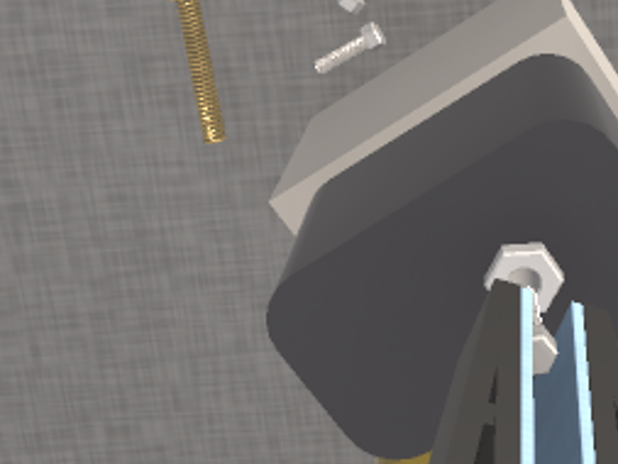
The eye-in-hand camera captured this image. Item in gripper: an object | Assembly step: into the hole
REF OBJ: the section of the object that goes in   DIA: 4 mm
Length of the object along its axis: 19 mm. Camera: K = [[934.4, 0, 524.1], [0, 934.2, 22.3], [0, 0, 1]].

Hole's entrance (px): (524, 284)
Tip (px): (524, 296)
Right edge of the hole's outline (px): (540, 282)
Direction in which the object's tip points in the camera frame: [-0.08, -0.20, 0.98]
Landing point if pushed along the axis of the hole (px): (524, 290)
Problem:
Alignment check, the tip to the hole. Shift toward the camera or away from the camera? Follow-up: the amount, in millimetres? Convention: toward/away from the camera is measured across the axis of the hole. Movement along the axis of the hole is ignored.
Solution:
Toward, 1.2 mm
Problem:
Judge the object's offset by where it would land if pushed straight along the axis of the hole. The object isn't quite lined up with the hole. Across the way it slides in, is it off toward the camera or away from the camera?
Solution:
away
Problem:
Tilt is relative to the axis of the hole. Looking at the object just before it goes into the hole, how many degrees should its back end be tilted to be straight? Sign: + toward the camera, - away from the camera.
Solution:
-2°
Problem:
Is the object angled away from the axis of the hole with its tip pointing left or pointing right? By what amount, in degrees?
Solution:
Left, 2 degrees
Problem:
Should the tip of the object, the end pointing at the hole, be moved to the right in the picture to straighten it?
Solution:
Yes
